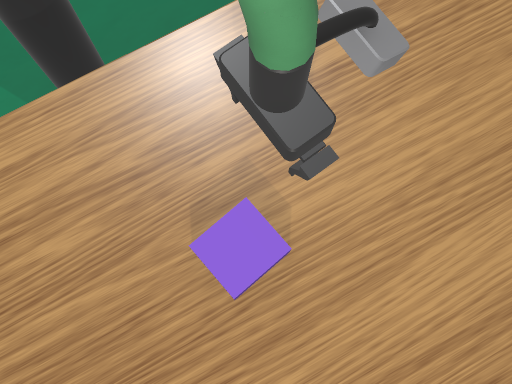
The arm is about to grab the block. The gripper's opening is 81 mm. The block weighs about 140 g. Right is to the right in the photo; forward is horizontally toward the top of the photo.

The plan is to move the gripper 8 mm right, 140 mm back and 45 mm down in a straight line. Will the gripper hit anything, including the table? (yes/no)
yes
